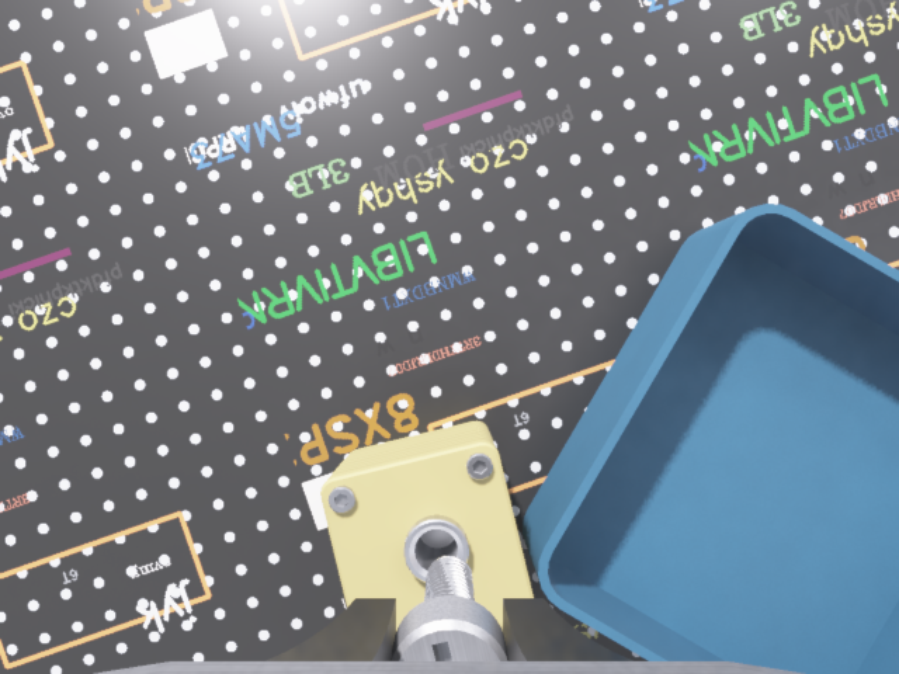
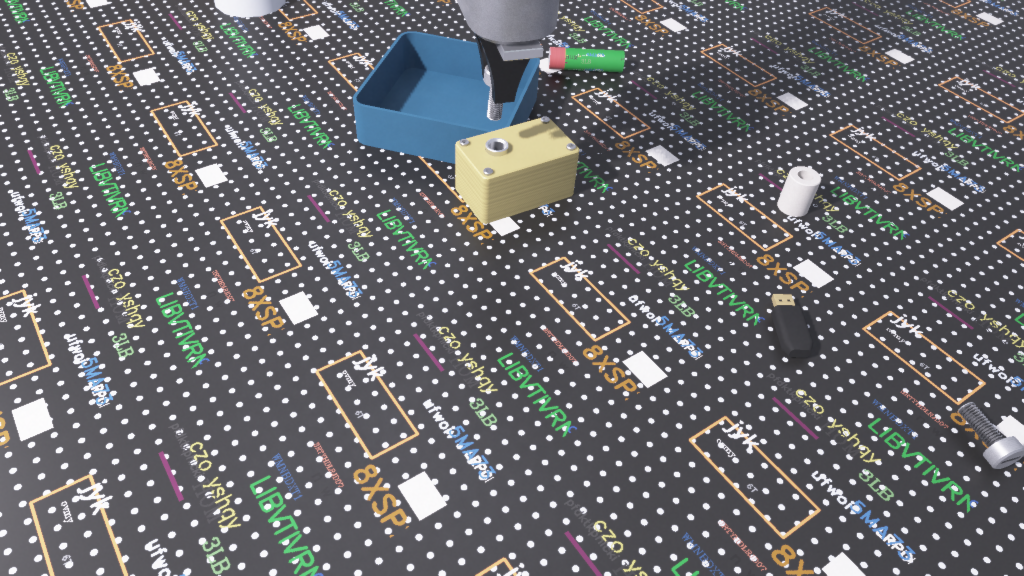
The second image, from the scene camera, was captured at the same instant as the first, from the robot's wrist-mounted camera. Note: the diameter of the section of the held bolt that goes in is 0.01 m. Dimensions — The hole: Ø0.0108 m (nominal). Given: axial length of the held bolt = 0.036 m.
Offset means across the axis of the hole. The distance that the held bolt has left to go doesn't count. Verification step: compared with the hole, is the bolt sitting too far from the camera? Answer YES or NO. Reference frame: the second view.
YES

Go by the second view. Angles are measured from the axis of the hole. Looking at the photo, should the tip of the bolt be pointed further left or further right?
It should be pointed further right.

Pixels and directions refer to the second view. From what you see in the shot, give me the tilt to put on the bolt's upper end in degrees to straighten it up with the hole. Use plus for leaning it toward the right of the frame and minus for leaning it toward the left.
-4°

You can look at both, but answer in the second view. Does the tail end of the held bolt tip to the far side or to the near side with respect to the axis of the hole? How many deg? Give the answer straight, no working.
far side, 1°
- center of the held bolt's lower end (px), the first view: [449, 577]
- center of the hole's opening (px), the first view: [436, 552]
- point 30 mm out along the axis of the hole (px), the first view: [433, 606]
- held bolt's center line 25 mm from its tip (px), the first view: [449, 644]
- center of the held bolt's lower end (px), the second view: [494, 116]
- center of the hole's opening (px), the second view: [497, 144]
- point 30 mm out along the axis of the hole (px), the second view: [498, 106]
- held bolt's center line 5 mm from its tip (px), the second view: [495, 110]
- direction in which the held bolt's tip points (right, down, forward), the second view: [-0.12, 0.70, 0.71]
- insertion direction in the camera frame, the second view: [-0.05, 0.69, 0.72]
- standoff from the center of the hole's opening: 20 mm
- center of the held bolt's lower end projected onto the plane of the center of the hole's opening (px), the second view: [493, 142]
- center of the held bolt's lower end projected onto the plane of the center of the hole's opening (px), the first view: [449, 544]

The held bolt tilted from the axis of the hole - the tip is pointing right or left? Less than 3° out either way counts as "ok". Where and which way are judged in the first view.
ok
